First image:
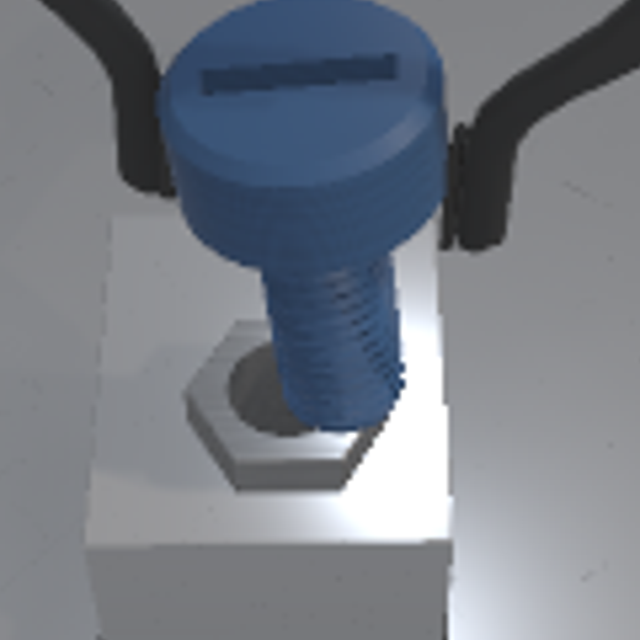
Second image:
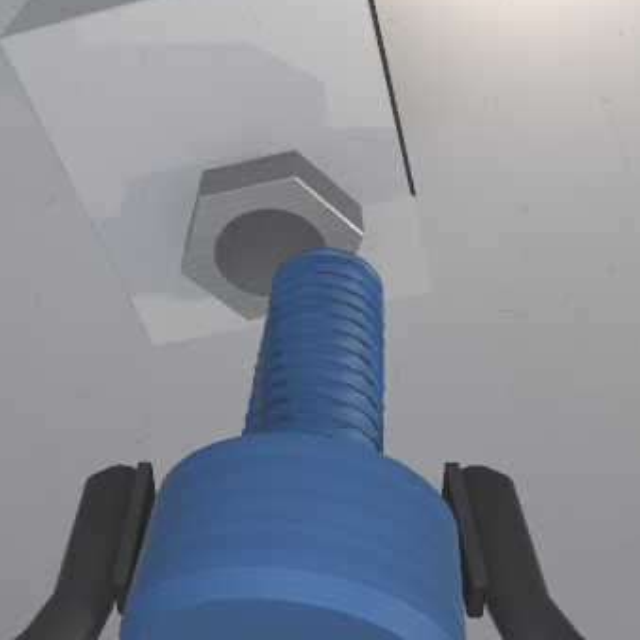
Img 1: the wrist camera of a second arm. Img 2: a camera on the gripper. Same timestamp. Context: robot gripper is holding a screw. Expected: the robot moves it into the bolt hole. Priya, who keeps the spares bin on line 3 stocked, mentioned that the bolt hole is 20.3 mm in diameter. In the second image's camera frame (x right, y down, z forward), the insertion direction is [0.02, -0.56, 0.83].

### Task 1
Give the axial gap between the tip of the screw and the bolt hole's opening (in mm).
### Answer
6
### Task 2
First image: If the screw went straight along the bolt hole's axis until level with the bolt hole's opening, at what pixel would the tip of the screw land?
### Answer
(344, 412)
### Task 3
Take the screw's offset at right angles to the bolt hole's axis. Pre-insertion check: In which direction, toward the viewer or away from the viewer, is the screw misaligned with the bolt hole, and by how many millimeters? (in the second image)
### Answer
Away from the viewer, 3 mm
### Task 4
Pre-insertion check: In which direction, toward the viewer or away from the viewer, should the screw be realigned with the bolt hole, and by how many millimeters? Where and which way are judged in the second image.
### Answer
Toward the viewer, 3 mm
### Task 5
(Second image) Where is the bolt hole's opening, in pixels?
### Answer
(270, 254)
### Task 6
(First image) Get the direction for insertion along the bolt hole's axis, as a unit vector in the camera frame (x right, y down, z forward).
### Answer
[0.00, 0.57, 0.82]
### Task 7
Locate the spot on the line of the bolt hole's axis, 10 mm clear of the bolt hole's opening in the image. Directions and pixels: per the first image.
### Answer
(287, 348)
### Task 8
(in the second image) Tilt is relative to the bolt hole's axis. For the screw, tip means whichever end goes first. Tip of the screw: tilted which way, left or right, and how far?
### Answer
6° to the right
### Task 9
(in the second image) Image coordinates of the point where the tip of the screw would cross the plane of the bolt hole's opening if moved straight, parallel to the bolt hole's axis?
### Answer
(326, 266)
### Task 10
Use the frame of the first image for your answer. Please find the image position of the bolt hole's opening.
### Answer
(288, 387)
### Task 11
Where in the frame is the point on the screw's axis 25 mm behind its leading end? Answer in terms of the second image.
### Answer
(316, 401)
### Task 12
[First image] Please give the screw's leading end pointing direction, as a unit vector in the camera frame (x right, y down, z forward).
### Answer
[0.11, 0.60, 0.79]
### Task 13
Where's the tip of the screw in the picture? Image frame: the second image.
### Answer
(328, 289)
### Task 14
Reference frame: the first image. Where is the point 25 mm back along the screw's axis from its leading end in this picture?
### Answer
(328, 280)
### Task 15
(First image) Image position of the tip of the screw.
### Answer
(344, 388)
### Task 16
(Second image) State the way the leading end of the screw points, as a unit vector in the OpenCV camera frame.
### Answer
[0.13, -0.55, 0.82]
